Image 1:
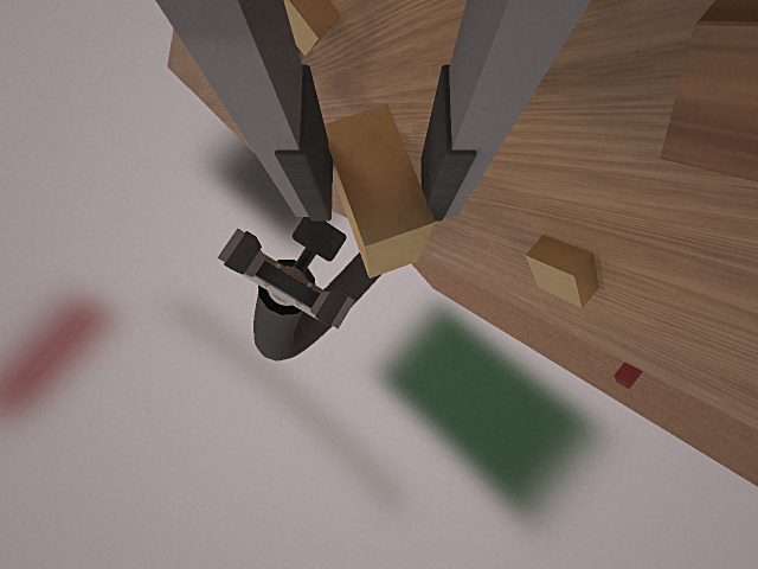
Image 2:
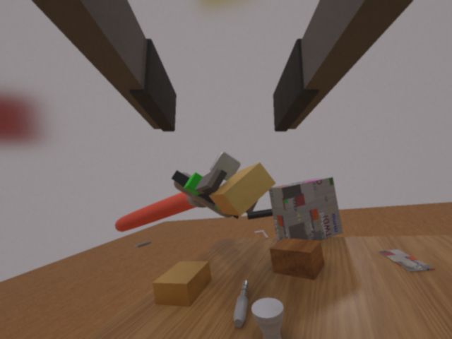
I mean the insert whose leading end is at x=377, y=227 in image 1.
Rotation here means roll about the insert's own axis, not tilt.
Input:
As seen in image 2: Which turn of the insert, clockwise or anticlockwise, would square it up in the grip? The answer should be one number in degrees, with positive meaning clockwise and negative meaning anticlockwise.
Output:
-20
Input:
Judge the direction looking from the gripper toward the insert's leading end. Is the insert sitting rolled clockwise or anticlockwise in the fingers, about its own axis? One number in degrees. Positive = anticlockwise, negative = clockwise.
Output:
20
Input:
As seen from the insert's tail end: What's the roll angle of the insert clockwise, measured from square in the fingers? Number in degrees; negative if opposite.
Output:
-20
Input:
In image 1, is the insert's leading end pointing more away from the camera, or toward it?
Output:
Away
